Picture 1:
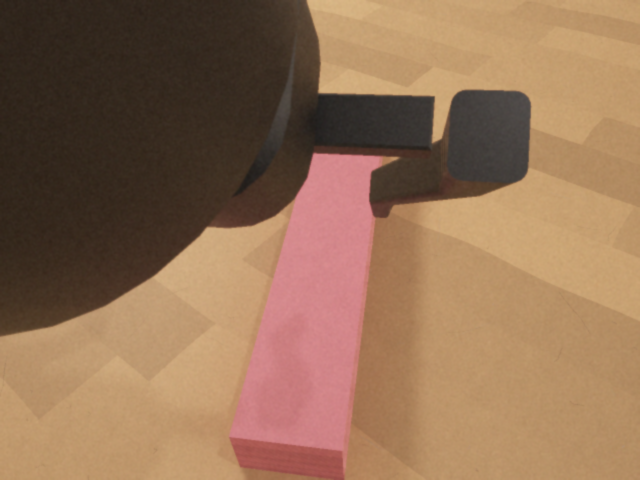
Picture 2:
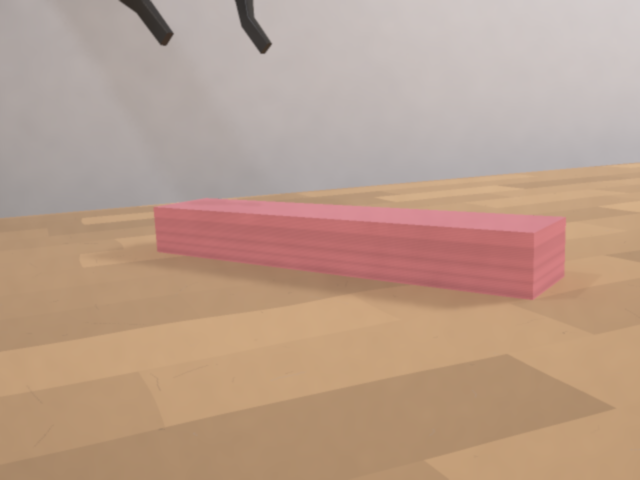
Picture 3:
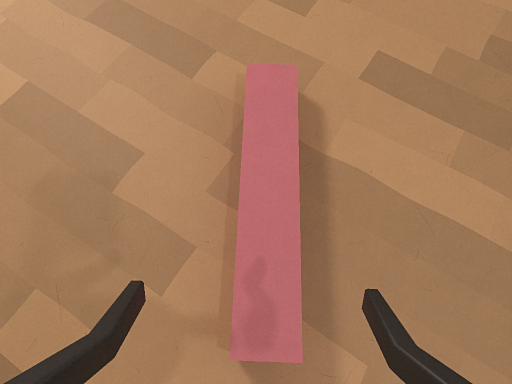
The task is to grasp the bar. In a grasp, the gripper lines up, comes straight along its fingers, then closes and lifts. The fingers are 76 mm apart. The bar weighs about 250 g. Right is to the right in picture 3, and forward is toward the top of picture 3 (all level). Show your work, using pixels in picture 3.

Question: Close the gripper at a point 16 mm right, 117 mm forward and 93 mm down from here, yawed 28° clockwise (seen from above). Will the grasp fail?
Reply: Open fingertips: [232, 118] and [318, 161]
Their height above the table: 27 mm
Way in: clear.
The fingers overlap it by 5 mm from their tips.
They meet a corner or a slope.
That's too steep for friction to hold.
Answer: Yes.
